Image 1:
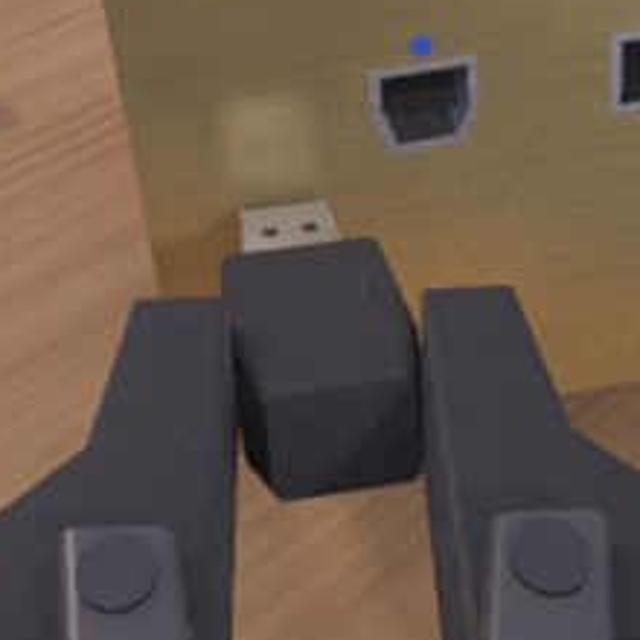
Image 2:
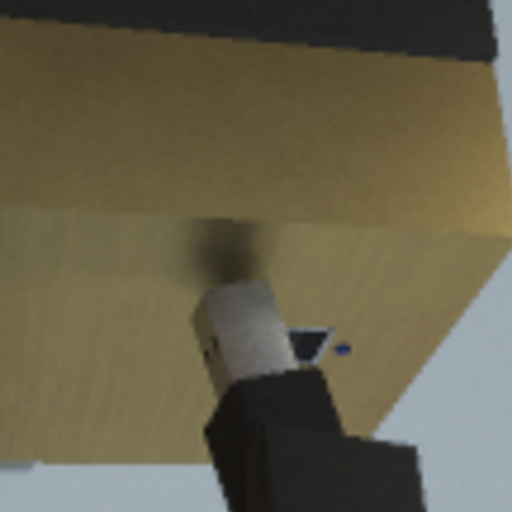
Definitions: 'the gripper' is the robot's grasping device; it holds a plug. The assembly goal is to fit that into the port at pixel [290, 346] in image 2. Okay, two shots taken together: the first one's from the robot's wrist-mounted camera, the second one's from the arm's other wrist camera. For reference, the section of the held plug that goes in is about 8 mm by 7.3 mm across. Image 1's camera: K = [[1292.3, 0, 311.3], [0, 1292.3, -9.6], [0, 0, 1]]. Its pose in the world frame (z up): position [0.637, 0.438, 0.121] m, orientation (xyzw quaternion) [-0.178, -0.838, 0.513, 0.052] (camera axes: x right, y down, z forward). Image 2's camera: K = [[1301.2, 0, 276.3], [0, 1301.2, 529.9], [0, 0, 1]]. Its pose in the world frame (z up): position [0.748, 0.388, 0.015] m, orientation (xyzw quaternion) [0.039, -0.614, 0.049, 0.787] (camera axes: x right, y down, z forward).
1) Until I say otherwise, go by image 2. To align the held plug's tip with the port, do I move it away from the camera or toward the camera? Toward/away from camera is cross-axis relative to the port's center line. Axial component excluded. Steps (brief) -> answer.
Image 2: leading end at (226, 299), port at (290, 346)
Image 1: leading end at (285, 241), port at (425, 105)
Let g be the gap along the axis, d the offset away from image 2's camera, and s the offset to the right in image 2
s ≈ -6.9 mm
In image 2 it looks -5.7 mm out along the axis: 0.89 g + 0.45 d + 0.01 s = -5.7
In image 1 it looks -16.9 mm across the axis (right is positive): 1.0 d + 0.03 s = -16.9
Solving: g = 2.1 mm, d = -16.7 mm
Answer: away

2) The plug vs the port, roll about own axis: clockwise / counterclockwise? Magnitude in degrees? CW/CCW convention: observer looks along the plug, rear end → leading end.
3° clockwise

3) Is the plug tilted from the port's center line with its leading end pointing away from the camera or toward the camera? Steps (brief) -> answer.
If it were straight, the plug would be seen about 61° from end-on
It's seen about 66° from end-on
Its rear end leans 66 - 61 = 5° away from the camera, so its leading end points toward the camera
Answer: toward

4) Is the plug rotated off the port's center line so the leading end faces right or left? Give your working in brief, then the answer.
Leading end at (226, 299)
10 mm back along its center line: (254, 380)
If it were straight, that would be at (232, 382)
The difference has a component of 21.3 px right
At about 9.32 px/mm, that's 21.3 / 9.32 = 2.3 mm
Its rear end leans asin(2.3 / 10) = 13° that way, so its leading end points left
Answer: left
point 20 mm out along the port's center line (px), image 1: (484, 242)
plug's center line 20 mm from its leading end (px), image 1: (316, 346)
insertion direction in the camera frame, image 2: [-0.08, -0.94, 0.32]
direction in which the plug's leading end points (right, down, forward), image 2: [-0.31, -0.92, 0.23]
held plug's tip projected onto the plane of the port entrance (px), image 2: (225, 282)
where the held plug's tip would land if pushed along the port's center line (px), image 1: (282, 228)

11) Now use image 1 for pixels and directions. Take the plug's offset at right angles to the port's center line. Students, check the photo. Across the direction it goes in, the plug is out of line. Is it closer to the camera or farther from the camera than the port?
Farther

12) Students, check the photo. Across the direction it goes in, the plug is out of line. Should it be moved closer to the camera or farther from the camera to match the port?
Closer

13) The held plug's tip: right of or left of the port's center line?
left

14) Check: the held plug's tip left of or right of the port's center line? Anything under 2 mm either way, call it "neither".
left
